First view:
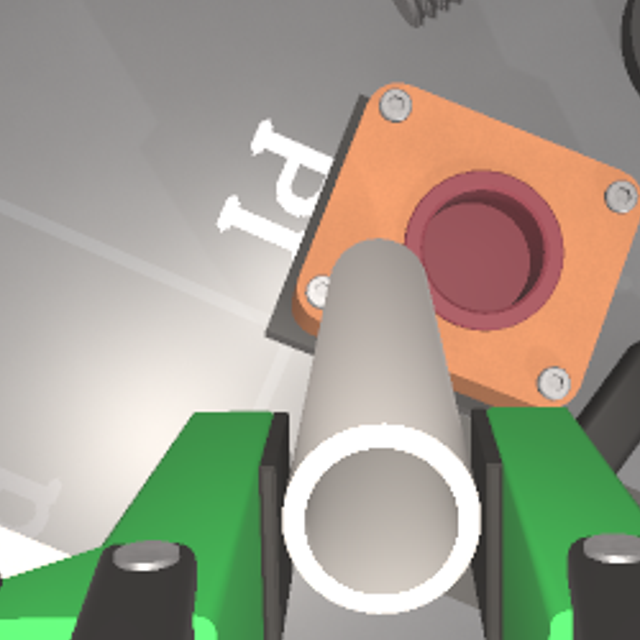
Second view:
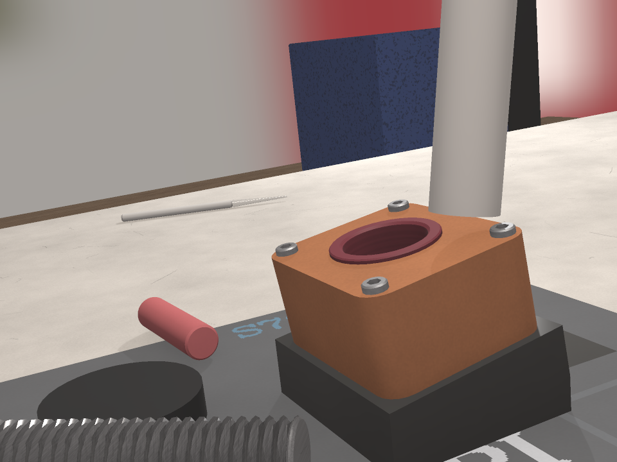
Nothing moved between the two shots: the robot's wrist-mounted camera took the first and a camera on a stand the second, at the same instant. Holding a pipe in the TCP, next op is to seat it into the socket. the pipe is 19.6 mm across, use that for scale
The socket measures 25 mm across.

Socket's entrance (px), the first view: [485, 249]
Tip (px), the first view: [378, 287]
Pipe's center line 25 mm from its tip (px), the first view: [378, 311]
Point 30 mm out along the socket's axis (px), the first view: [515, 223]
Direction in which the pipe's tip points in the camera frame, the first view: [-0.01, -0.18, 0.98]
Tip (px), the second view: [464, 212]
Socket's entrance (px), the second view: [384, 237]
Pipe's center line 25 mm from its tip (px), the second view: [470, 120]
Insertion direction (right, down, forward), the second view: [0.23, 0.93, 0.29]
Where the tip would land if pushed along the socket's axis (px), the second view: [466, 228]
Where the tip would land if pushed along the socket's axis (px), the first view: [375, 290]
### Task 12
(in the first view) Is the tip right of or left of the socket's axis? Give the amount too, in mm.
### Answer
22.3 mm left
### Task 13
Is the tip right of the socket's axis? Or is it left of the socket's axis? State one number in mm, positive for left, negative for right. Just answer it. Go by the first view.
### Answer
+22.3
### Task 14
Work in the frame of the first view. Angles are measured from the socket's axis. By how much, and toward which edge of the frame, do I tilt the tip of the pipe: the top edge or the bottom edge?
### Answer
17° toward the bottom edge
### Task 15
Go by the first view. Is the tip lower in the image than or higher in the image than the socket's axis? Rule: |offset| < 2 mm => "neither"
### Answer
Lower
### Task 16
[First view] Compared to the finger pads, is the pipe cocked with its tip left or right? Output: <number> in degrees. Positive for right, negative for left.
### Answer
0
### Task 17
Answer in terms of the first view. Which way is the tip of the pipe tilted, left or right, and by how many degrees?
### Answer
Right, 6 degrees
